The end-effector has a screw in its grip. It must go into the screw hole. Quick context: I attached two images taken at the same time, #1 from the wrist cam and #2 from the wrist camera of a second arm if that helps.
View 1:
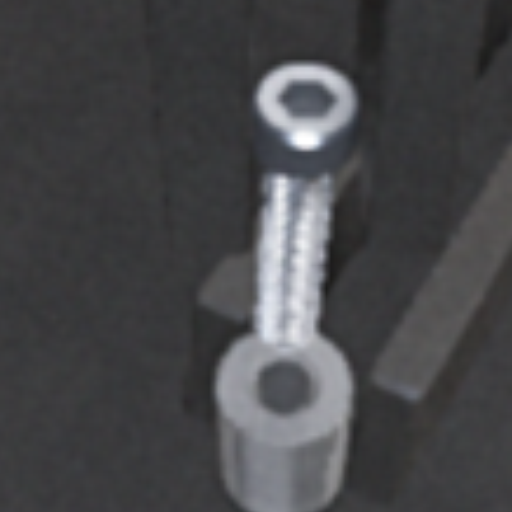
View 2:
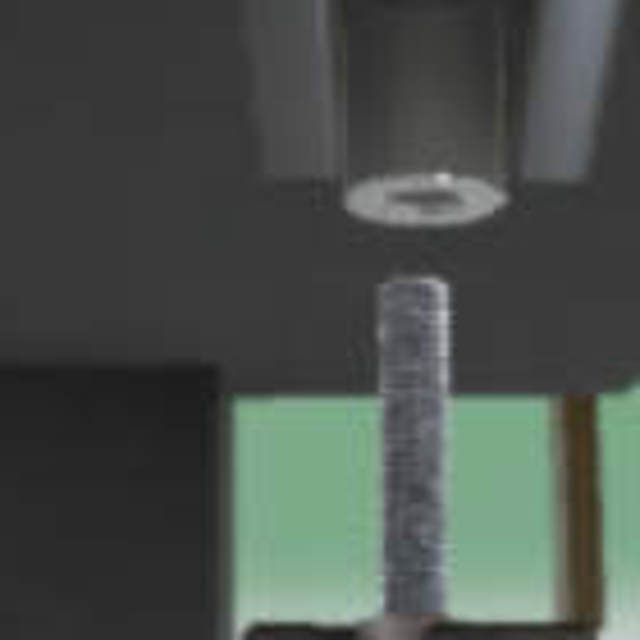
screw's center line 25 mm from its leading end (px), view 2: (414, 578)
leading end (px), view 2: (413, 286)
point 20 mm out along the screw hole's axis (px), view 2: (424, 429)
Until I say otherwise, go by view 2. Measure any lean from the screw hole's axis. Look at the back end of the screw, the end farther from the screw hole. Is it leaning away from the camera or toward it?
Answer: Toward it
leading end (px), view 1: (285, 328)
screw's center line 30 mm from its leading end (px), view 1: (304, 128)
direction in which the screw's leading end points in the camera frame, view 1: [-0.06, 0.53, 0.84]
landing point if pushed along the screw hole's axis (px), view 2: (413, 197)
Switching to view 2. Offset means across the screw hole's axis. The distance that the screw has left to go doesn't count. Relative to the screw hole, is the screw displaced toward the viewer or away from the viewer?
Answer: Toward the viewer
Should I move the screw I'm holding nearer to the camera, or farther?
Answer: I should move it farther.
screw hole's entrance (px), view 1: (284, 382)
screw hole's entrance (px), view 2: (423, 203)
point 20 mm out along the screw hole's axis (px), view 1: (285, 286)
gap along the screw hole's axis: 0.80 cm
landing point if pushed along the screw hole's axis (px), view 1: (284, 365)
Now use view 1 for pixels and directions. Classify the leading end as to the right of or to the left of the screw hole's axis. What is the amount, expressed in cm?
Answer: 0.00 cm
